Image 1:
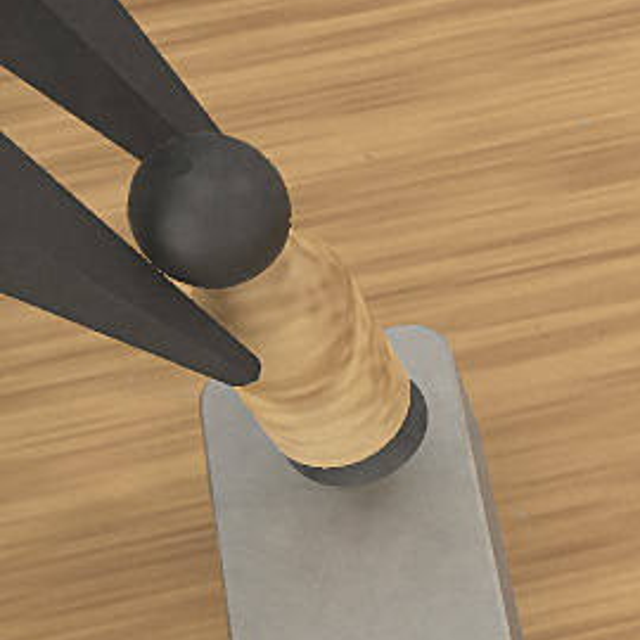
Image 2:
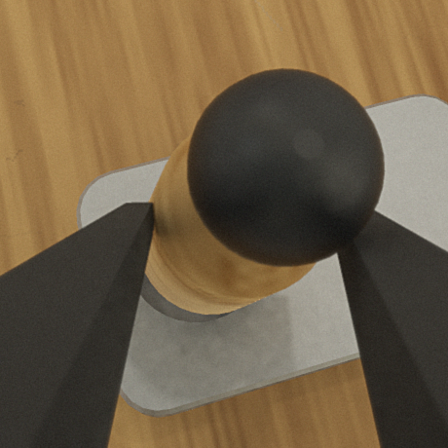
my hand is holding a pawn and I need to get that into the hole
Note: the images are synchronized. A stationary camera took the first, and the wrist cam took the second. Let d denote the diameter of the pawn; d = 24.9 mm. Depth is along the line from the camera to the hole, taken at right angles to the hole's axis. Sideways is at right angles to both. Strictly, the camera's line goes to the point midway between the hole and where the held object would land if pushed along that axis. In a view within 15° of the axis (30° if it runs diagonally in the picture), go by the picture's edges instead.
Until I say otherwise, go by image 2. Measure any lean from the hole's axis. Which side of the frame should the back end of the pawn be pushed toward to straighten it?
Left

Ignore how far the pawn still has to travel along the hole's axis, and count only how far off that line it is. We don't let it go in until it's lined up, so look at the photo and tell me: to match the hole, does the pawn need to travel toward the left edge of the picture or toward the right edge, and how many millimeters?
Toward the left edge, 2.1 mm

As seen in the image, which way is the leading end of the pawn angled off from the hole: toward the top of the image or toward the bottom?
top

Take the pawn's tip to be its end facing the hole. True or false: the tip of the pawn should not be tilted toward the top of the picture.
True
